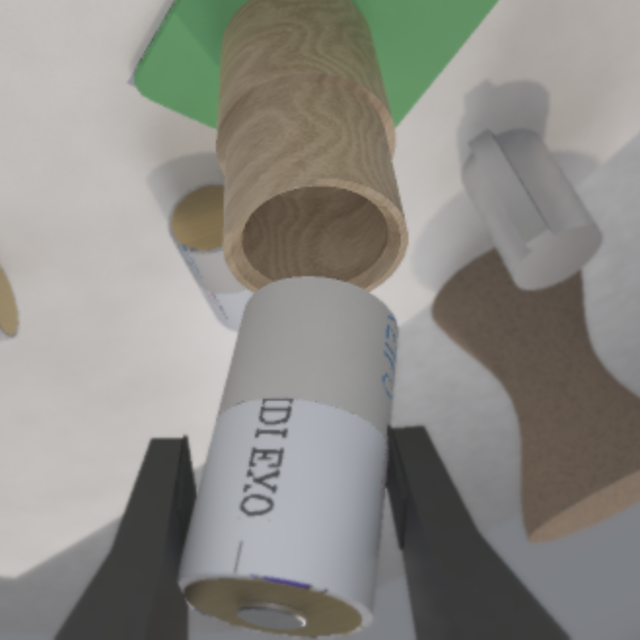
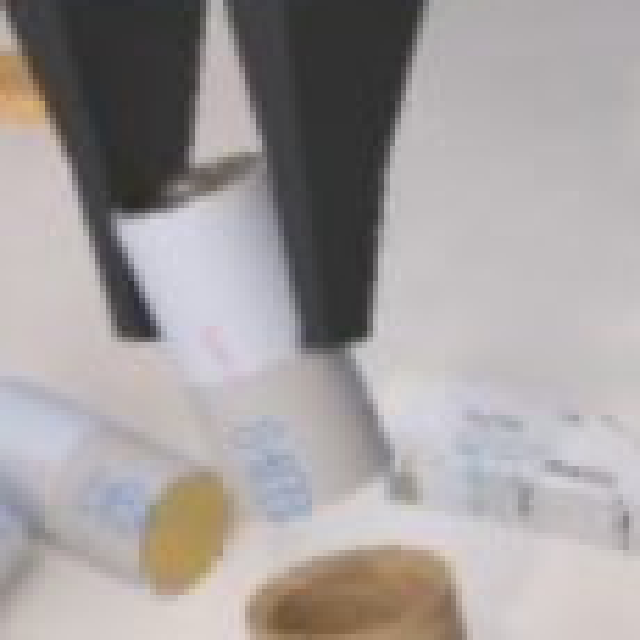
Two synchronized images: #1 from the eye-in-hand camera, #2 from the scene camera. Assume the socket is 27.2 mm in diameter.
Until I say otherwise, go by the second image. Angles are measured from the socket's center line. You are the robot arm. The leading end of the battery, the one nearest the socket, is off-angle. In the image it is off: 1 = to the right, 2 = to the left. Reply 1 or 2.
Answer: 1
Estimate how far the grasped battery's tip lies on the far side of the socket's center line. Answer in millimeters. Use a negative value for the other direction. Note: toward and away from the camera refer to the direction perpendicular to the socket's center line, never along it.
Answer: 0
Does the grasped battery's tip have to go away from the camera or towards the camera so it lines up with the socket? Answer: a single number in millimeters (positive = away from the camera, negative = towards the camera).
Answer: 0
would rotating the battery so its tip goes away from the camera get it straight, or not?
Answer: yes
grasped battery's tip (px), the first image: (320, 326)
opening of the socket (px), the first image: (316, 248)
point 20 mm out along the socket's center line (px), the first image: (324, 334)
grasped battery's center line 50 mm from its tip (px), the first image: (272, 611)
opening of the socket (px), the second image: (348, 593)
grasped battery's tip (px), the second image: (319, 487)
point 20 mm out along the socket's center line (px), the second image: (319, 477)
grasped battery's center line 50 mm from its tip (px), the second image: (190, 184)
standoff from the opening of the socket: 18 mm
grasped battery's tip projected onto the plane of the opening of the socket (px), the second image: (345, 593)
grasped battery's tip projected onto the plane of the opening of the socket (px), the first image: (313, 248)
